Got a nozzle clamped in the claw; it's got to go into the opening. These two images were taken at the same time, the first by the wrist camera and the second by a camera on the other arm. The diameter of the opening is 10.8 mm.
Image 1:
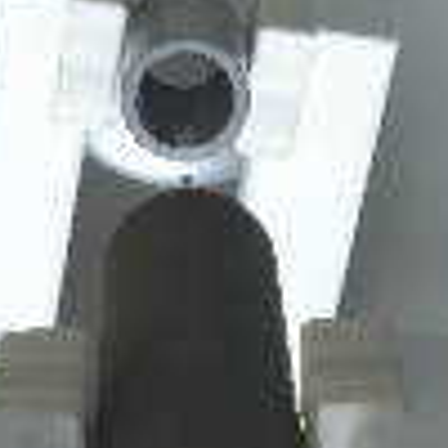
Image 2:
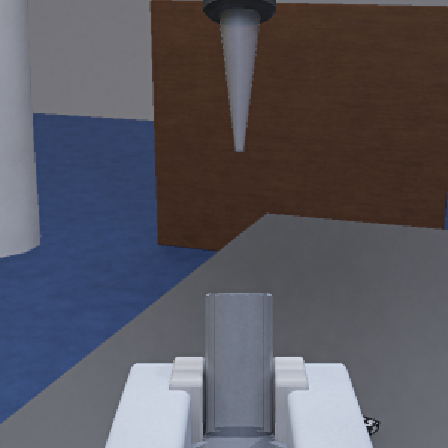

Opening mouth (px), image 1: [185, 100]
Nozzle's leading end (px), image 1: [187, 182]
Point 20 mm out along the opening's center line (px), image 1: [186, 148]
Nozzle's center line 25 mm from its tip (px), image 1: [190, 258]
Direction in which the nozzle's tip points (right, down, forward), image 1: [-0.02, -0.28, 0.96]
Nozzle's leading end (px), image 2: [239, 151]
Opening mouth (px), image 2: [238, 294]
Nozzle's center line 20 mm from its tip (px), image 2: [239, 55]
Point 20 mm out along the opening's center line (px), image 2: [238, 198]
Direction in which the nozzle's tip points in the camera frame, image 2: [0.00, 1.00, 0.00]
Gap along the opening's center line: 29.8 mm
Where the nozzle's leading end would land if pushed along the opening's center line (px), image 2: [239, 294]
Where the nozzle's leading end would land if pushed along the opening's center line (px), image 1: [185, 108]
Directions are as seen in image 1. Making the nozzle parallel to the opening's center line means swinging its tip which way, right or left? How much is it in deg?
0°
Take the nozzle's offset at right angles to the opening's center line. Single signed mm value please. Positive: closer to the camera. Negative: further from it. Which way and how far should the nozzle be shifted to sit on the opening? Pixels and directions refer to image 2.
-0.9
